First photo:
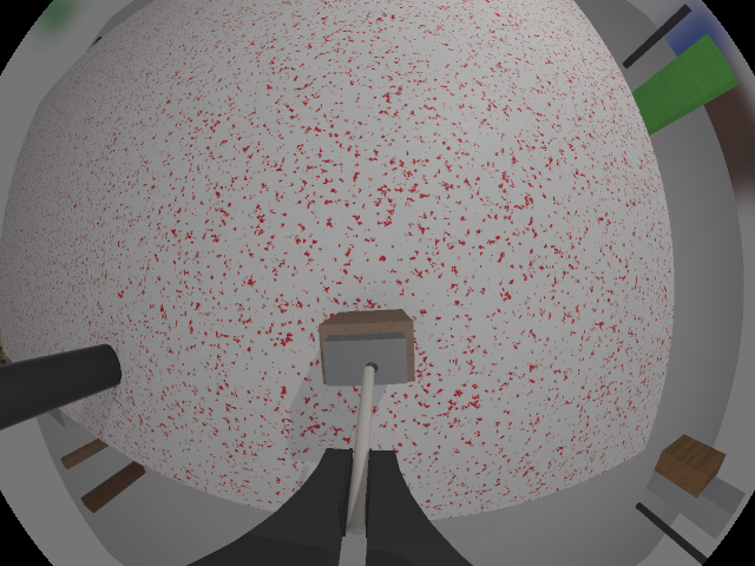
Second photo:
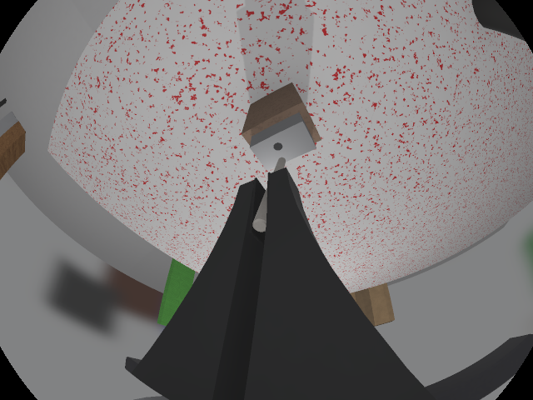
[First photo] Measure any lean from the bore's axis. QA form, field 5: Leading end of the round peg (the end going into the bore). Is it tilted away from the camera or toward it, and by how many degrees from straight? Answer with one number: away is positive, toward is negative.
-20°
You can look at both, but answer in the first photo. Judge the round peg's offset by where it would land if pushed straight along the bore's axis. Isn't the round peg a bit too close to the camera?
Yes
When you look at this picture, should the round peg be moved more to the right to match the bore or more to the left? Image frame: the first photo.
right
